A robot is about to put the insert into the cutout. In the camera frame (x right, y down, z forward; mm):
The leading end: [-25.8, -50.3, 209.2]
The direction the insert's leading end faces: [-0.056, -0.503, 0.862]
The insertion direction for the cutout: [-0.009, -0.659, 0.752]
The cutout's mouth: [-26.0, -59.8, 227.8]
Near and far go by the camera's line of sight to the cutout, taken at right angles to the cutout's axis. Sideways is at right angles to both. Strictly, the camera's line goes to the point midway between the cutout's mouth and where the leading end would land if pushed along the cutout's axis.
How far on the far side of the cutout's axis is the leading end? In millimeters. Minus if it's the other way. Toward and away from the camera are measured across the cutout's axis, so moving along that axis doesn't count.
-5
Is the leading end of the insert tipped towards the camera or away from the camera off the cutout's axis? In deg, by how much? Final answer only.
away, 11°
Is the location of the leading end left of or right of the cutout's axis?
left
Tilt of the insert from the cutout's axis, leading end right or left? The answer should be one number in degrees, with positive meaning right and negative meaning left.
0
